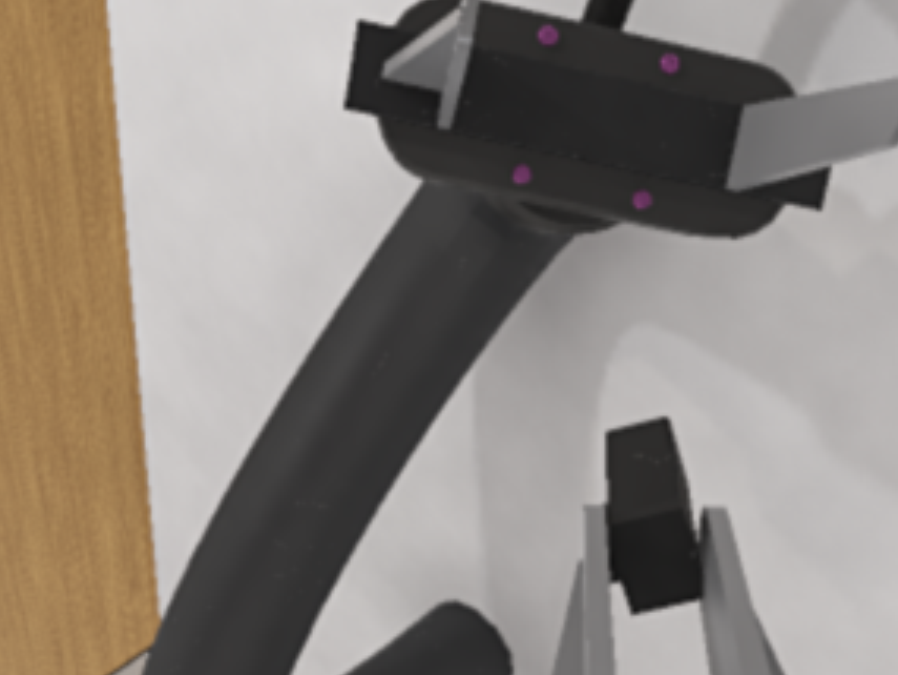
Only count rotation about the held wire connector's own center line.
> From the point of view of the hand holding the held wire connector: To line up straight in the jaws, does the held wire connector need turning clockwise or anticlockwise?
clockwise
